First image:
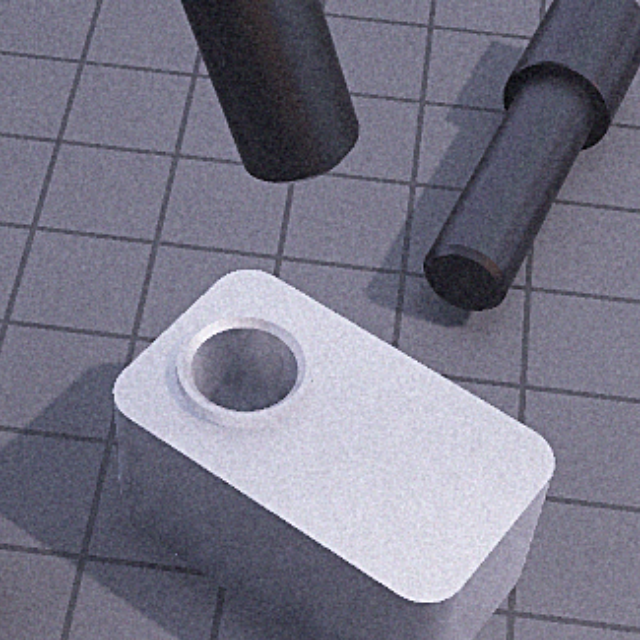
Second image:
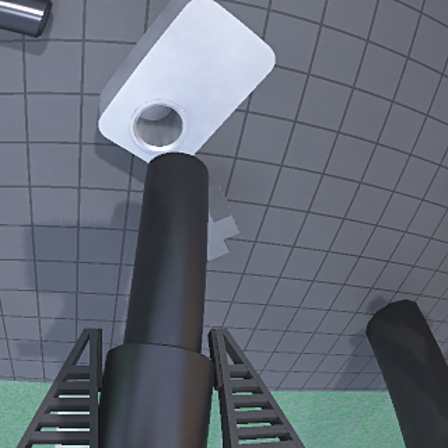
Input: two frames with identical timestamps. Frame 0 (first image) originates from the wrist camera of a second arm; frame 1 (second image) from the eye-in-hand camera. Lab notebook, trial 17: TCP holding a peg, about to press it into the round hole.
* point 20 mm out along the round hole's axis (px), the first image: [247, 301]
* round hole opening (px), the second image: [160, 127]
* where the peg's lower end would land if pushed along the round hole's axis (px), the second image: [159, 110]
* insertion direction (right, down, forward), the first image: [-0.04, 0.57, 0.82]
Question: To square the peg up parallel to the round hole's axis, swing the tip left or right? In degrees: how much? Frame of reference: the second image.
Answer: 13.6 deg left
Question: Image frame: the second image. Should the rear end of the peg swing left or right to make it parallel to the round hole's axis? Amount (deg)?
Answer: 13.6 deg right
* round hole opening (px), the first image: [244, 363]
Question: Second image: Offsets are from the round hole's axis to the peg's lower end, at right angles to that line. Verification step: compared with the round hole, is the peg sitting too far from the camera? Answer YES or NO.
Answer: NO
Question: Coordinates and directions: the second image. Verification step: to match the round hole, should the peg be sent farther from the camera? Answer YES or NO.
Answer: YES
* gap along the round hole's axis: 61.5 mm
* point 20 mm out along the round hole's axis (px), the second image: [164, 144]
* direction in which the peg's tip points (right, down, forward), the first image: [0.29, 0.67, 0.68]
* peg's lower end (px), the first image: [303, 151]
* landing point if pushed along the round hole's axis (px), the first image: [287, 364]
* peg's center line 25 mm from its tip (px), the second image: [173, 227]
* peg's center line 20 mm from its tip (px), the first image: [270, 57]
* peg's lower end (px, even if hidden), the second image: [177, 170]
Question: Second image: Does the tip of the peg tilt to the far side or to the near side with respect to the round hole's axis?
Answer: near side
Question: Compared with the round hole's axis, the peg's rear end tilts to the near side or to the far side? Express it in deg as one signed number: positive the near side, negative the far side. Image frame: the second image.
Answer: -16.6
